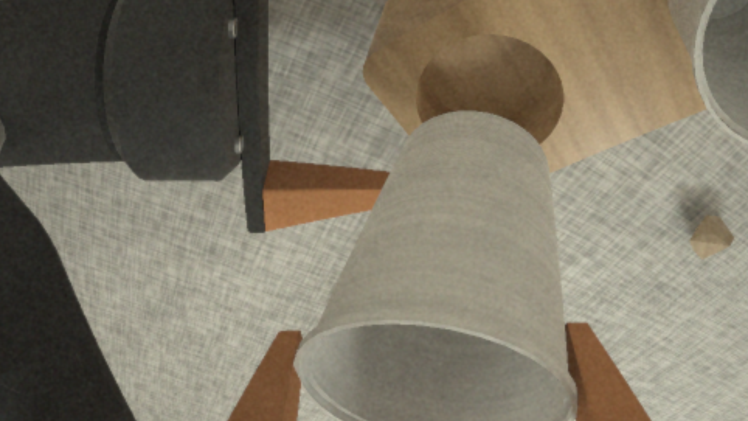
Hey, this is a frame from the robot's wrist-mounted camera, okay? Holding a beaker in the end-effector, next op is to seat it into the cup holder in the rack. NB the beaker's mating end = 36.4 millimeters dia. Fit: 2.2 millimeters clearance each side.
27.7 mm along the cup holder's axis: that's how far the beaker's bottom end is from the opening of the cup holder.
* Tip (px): [474, 171]
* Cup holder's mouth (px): [490, 101]
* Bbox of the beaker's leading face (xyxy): [400, 111, 549, 223]
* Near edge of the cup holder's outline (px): [487, 34]
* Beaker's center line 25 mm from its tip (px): [460, 247]
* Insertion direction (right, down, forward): [0.04, -0.79, 0.61]
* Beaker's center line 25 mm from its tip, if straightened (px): [474, 240]
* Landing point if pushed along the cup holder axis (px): [473, 115]
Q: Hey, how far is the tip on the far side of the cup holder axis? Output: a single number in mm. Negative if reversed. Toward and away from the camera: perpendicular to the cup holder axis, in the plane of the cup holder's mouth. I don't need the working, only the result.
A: 4
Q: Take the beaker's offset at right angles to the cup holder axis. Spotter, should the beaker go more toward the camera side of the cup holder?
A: Yes
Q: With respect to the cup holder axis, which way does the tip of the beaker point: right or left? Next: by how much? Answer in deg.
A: 7.2° right
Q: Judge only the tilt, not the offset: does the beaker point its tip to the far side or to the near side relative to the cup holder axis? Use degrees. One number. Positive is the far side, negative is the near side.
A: -5.5
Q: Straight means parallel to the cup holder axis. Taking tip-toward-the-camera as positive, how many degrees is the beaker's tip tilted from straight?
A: 5.5 degrees
